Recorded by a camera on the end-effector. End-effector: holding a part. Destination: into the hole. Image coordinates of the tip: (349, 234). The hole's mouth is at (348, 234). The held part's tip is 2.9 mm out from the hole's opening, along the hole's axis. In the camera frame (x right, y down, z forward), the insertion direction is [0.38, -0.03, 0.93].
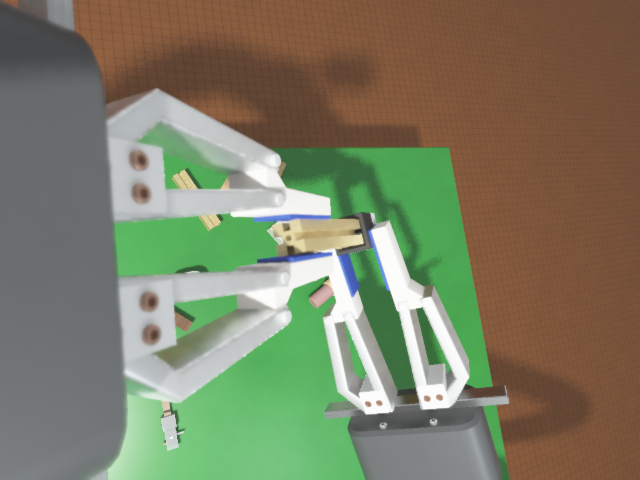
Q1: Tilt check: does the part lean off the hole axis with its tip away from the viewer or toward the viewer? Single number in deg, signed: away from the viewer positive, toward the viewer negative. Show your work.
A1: Tip at (349, 234)
50 mm back along its center line: (311, 236)
If it were straight, that would be at (318, 236)
The difference has a component of 7.1 px away from the viewer
At about 1.84 px/mm, that's 7.1 / 1.84 = 3.9 mm
Its rear end leans asin(3.9 / 50) = 4° that way, so its tip points toward the viewer
Final answer: -4

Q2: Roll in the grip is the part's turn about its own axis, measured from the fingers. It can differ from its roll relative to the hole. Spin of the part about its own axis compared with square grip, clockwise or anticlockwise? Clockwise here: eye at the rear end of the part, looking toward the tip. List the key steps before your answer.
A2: Across its tip, its midline runs from (347, 222) to (352, 246)
Square in the fingers, that would run from (349, 221) to (350, 246)
So it's rolled about 8° anticlockwise
Final answer: Anticlockwise

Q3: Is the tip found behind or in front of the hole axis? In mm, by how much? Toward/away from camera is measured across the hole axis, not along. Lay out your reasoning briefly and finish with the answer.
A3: Tip at (349, 234), hole at (348, 234)
Gap along the axis ≈ 2.9 mm
Pushed straight in, it lands at (351, 233)
Its miss has a component of 2.7 px toward the viewer
Scale that way ≈ 1.54 px/mm
Offset = 2.7 / 1.54 = 1.8 mm
Final answer: 1.8 mm in front
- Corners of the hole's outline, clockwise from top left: (333, 225), (357, 218), (364, 244), (339, 250)
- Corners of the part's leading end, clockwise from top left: (336, 224), (358, 219), (363, 243), (341, 248)
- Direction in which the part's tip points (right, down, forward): [0.45, -0.04, 0.89]
